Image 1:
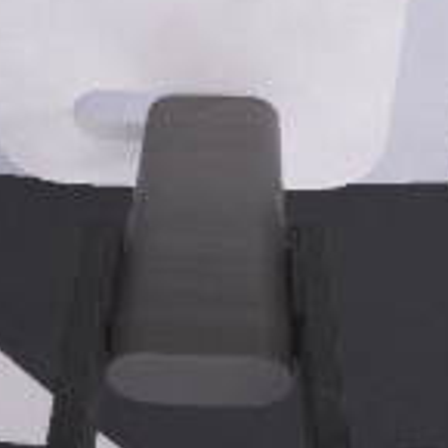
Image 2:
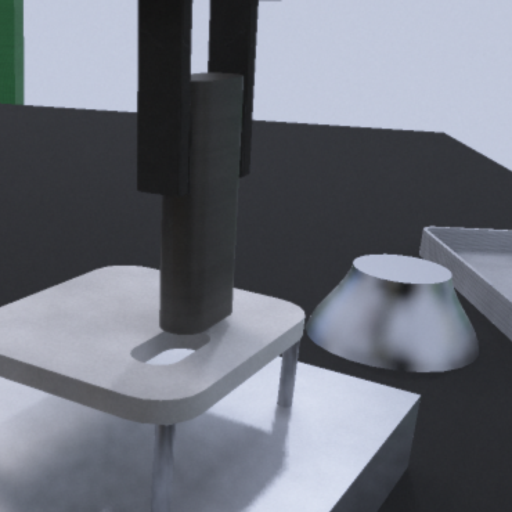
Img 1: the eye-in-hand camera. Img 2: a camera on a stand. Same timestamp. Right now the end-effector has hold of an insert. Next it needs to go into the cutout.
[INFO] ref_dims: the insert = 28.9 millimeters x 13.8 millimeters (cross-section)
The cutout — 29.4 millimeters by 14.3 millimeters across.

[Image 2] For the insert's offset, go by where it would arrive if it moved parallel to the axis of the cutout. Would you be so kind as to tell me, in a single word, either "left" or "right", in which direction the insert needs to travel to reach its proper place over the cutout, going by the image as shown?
left
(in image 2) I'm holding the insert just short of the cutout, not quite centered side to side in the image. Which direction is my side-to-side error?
Rightward.
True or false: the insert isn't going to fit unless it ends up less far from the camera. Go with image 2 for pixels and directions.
True
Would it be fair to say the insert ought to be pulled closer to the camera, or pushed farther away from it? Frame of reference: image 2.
pulled
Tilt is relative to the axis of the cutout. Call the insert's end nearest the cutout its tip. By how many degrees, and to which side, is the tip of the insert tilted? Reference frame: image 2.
2° to the right
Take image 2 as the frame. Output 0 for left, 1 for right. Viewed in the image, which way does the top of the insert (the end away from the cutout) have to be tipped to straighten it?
1
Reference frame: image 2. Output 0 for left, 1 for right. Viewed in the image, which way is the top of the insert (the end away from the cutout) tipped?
0
